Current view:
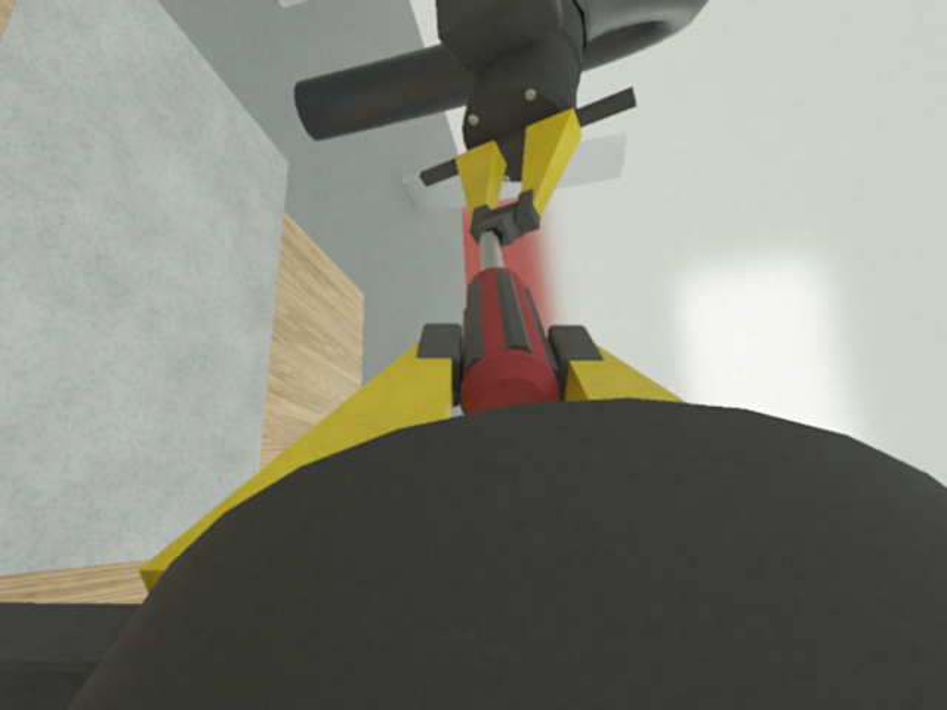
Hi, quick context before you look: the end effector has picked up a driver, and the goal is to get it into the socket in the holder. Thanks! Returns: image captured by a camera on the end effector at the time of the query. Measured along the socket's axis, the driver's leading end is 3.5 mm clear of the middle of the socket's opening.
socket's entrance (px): [494, 236]
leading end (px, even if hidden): [488, 239]
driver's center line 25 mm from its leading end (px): [490, 252]
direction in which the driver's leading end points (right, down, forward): [0.00, -0.43, 0.90]
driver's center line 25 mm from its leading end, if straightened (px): [470, 261]
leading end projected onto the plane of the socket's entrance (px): [490, 237]
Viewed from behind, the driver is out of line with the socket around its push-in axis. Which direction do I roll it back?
Counterclockwise
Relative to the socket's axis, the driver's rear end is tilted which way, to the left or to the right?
right
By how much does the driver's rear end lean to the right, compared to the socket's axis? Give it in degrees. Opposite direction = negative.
19.1
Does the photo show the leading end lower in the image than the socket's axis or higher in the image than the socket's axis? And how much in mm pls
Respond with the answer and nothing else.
0.7 mm lower
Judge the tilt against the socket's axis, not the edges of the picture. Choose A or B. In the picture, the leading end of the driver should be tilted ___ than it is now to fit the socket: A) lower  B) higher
B
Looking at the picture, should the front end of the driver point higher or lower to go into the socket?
higher
